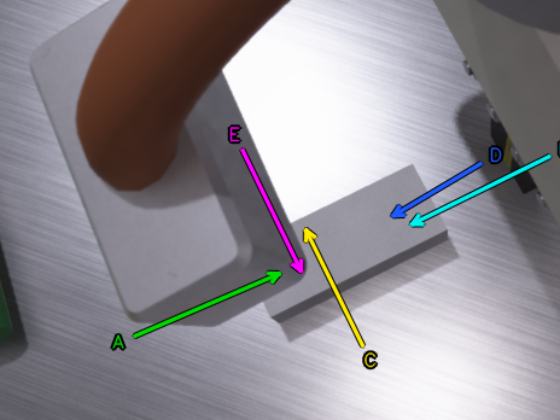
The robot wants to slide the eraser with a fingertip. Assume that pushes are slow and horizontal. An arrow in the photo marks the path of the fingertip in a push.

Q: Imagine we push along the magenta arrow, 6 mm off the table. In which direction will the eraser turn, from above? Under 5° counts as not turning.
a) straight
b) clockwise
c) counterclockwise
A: c

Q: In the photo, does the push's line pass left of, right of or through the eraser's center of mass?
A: Left of it

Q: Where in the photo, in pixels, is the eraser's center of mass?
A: (345, 244)

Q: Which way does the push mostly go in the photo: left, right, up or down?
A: down

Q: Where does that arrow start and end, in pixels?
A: From (242, 149) to (301, 271)
